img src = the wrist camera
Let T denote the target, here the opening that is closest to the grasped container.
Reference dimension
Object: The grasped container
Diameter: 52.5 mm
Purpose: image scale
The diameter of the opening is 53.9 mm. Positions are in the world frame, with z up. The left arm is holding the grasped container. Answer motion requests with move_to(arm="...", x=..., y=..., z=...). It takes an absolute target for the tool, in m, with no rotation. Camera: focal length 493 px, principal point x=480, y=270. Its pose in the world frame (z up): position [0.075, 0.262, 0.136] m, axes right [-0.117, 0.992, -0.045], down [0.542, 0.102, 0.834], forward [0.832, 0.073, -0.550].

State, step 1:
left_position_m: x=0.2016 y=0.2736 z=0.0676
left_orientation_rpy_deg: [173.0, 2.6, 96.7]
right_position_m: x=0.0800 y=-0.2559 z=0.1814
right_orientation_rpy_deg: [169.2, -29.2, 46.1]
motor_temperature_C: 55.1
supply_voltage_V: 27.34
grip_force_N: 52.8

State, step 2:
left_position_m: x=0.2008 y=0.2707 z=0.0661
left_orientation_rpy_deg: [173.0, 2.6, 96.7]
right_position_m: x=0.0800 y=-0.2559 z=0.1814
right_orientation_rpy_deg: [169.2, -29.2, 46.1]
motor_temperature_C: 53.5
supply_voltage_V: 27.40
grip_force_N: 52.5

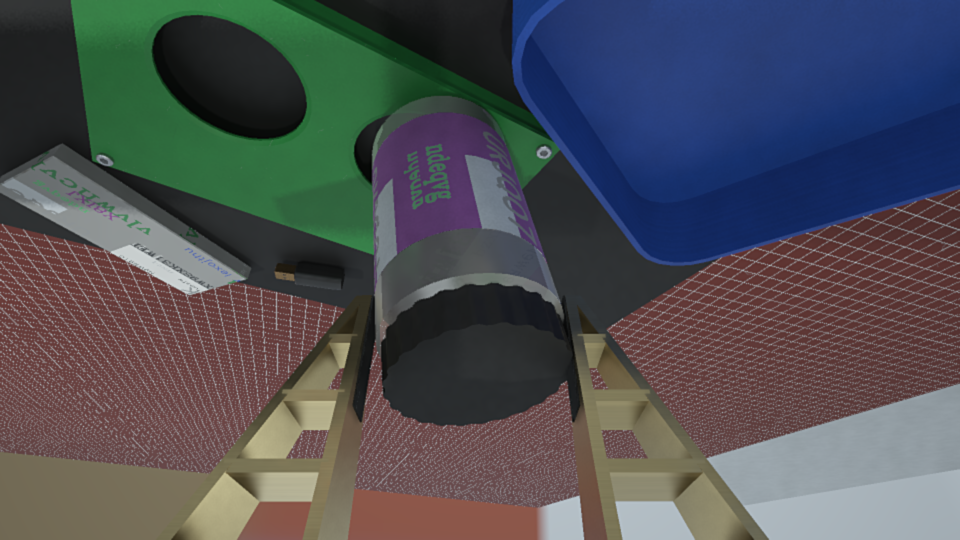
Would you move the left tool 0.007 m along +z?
move_to(arm="left", x=0.2008, y=0.2707, z=0.0731)
